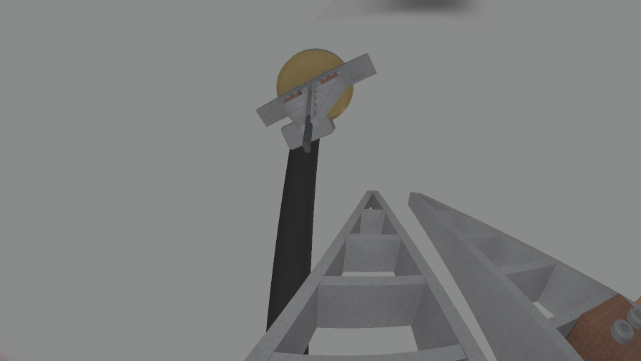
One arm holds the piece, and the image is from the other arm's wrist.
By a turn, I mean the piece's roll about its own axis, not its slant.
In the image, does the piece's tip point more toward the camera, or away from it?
Toward

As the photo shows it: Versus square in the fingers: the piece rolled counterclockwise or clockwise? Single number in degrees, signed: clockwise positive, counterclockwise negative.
12.7

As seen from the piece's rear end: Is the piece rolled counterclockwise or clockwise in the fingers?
Counterclockwise
